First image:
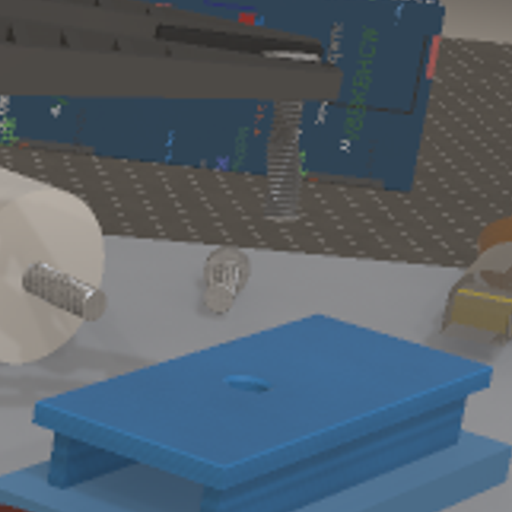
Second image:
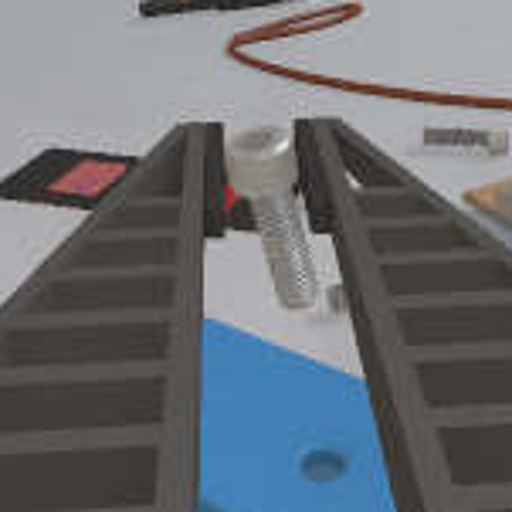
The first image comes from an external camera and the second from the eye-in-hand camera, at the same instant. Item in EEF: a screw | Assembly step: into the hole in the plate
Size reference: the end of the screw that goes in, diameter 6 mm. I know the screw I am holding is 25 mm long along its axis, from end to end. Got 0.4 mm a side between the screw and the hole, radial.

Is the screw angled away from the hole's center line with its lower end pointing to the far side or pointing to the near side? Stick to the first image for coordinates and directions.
Near side

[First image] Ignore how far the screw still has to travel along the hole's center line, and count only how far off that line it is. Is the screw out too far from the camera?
Yes

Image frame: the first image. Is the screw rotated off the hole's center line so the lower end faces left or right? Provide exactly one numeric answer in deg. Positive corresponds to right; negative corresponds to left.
7

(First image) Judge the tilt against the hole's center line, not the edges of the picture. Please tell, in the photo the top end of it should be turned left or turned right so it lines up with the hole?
right
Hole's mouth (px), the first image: (248, 383)
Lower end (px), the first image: (281, 219)
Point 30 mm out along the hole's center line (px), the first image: (279, 200)
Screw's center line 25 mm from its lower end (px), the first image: (289, 56)
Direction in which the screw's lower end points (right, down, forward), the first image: [-0.01, 0.97, 0.23]
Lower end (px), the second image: (300, 297)
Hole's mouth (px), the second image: (321, 461)
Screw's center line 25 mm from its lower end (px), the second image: (256, 144)
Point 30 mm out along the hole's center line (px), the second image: (310, 280)
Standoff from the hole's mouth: 26.8 mm
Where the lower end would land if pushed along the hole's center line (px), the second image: (310, 457)
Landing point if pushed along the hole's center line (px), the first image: (253, 381)
